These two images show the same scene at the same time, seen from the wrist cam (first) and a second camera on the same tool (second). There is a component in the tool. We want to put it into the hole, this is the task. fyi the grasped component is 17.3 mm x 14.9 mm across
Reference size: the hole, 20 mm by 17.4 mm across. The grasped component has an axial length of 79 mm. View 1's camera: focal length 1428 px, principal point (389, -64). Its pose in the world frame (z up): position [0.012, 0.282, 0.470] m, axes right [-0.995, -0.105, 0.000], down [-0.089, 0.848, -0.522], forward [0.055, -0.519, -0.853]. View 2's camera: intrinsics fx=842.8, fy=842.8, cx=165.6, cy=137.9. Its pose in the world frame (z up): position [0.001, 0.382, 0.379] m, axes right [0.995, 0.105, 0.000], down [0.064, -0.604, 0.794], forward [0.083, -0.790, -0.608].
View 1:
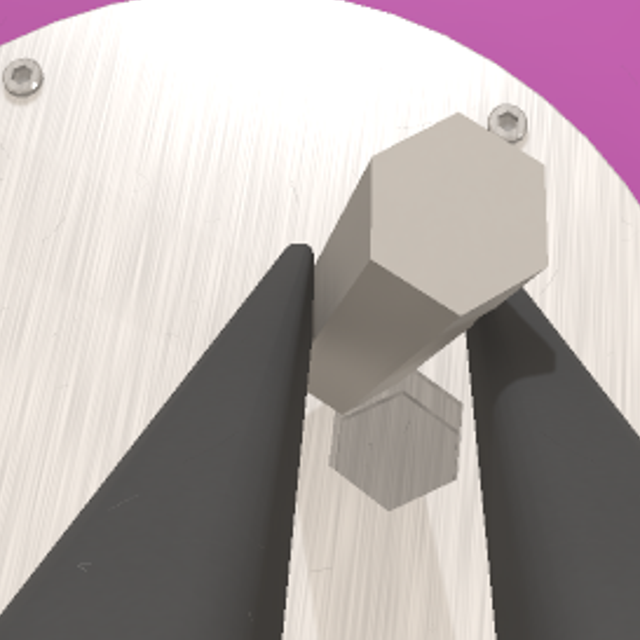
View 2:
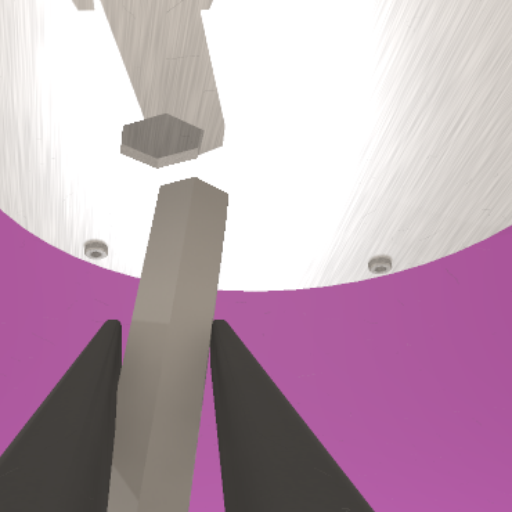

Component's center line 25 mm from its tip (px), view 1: (370, 316)
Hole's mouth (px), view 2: (161, 142)
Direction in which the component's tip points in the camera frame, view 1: [-0.15, 0.40, 0.90]
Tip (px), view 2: (193, 202)
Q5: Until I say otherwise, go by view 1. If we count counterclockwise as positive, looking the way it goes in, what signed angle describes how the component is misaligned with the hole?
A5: 6.0°
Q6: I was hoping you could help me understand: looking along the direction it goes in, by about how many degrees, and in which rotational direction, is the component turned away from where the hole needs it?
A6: 6.0° counterclockwise
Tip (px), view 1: (344, 347)
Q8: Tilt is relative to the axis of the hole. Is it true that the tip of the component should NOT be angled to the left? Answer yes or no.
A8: yes
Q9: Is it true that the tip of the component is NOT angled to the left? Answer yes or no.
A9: no
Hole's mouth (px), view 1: (396, 434)
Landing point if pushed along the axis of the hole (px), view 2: (192, 166)
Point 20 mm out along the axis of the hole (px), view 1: (397, 397)
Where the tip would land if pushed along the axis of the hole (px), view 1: (346, 366)
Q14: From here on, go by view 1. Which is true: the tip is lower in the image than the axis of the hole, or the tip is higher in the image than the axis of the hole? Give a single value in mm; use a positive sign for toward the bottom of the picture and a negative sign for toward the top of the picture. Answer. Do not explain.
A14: -9
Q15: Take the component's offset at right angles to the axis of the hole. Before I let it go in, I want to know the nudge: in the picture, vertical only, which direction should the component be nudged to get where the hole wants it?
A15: Down
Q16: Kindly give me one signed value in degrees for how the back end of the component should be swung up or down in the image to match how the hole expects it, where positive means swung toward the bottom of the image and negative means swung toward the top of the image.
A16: -7.3°
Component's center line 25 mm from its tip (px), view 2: (177, 298)
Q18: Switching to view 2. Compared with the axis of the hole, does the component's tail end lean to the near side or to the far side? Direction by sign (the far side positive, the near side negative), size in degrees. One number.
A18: -7.5
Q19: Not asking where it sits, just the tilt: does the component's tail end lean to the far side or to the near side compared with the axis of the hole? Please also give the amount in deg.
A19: 7.5° to the near side
